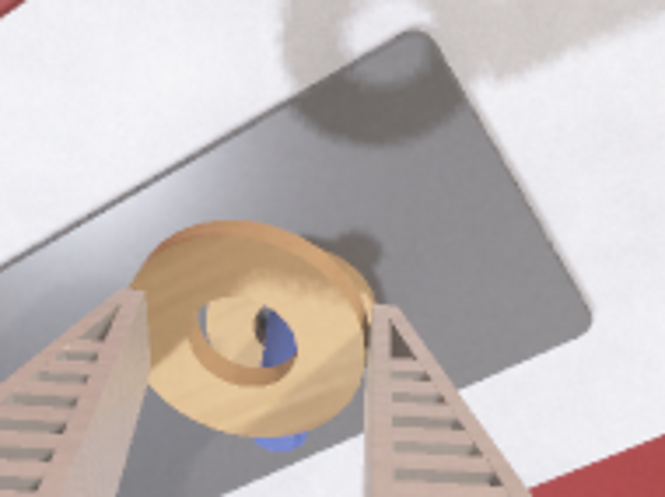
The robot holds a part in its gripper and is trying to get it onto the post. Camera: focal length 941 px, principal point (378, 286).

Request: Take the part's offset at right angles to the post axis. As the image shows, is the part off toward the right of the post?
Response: No
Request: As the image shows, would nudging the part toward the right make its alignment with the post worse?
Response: No
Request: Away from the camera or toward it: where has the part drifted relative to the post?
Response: Toward it
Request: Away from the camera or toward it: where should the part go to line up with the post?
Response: Away from it
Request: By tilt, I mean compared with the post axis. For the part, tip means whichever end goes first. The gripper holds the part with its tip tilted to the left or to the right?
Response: The tip is tilted to the right.
